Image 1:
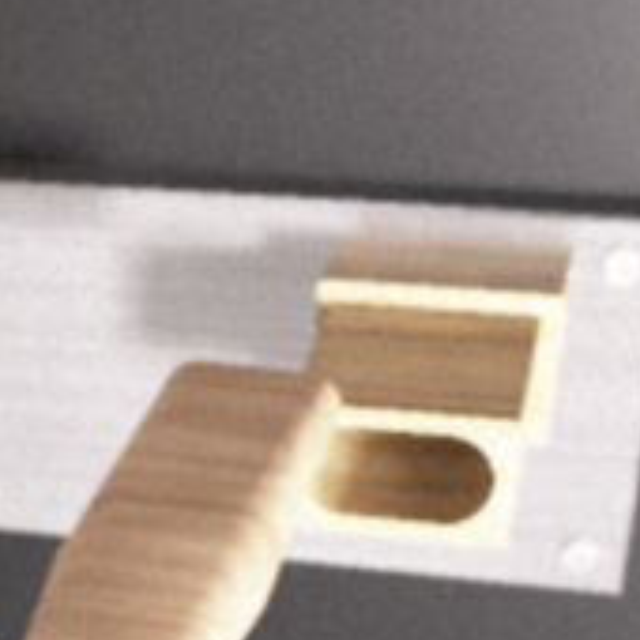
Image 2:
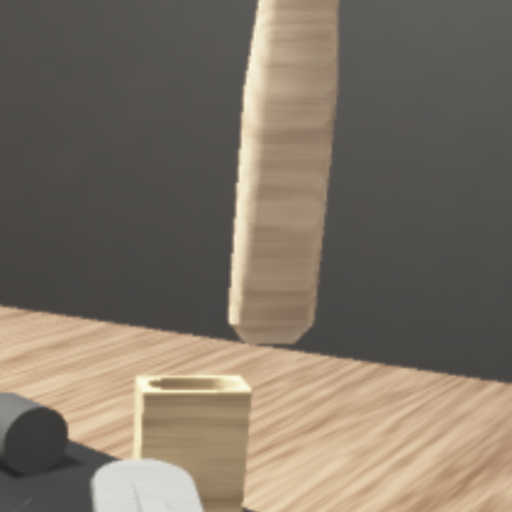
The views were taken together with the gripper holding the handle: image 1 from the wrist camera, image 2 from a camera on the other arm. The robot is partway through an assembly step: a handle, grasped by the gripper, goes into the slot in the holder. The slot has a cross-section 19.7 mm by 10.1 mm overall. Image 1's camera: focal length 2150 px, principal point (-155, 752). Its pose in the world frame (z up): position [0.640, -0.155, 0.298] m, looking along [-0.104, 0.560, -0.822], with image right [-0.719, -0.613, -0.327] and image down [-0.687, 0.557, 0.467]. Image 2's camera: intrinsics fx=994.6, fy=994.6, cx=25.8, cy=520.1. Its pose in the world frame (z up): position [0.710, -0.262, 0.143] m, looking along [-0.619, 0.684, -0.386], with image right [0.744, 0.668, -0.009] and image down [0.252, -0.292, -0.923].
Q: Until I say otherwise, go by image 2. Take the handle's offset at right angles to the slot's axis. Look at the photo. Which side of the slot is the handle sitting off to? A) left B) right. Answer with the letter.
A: B

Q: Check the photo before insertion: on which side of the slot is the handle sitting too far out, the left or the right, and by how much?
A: The right, 15.0 mm

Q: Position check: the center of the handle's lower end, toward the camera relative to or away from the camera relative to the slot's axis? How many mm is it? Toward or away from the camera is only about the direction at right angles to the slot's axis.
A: 9.4 mm toward
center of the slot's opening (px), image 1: (395, 475)
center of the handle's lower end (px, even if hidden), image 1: (257, 387)
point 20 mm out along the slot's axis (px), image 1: (371, 552)
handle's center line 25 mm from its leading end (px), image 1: (209, 482)
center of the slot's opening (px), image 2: (192, 383)
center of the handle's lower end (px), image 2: (269, 341)
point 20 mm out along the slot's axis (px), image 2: (197, 290)
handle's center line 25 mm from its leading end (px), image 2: (280, 211)
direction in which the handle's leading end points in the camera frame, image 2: [0.01, 0.92, 0.39]
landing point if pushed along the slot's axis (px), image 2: (264, 398)
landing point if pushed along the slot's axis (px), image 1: (277, 349)

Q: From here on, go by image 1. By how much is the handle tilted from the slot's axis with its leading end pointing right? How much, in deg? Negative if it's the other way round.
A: 0
